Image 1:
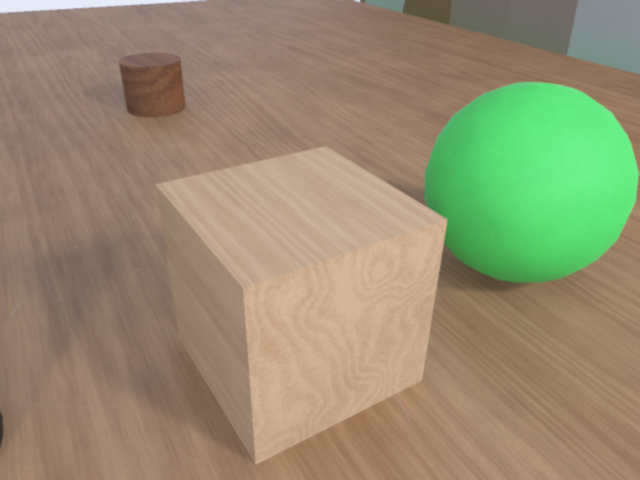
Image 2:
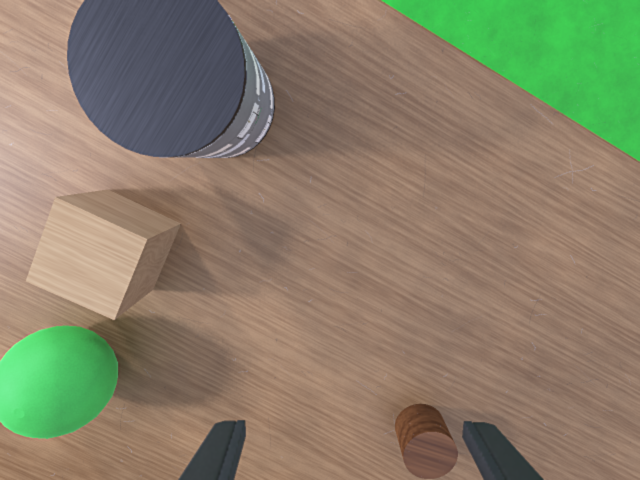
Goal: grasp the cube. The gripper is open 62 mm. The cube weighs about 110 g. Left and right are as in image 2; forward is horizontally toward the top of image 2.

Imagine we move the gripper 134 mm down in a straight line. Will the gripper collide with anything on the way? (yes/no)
no
